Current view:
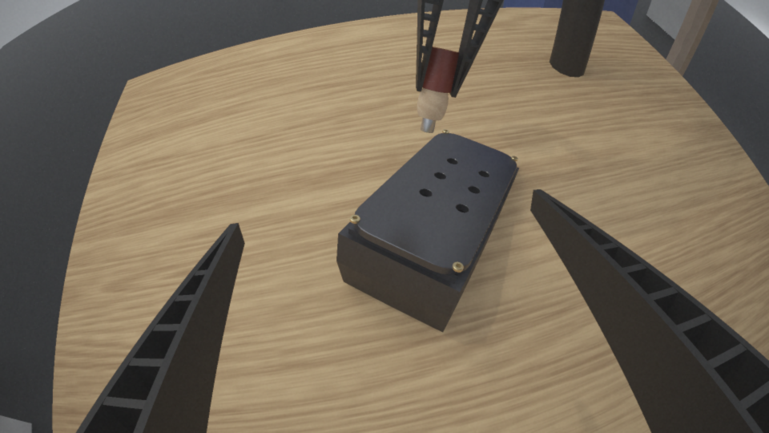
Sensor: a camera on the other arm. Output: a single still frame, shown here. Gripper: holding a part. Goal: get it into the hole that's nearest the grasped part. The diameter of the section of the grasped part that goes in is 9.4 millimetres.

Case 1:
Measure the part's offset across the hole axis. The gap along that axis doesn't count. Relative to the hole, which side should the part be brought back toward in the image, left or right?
Right

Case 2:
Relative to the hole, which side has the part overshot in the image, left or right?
Left

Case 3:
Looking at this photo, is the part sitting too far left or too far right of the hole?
It's sitting too far left.

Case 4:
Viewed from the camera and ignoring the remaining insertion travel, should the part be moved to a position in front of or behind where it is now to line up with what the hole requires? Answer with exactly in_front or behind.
in_front

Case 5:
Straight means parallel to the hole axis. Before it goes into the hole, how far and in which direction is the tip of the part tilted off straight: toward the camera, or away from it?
11° toward the camera

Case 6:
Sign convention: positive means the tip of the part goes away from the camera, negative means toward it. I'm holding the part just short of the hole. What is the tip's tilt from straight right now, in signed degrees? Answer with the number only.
-11

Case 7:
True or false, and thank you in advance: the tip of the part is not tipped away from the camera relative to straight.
True
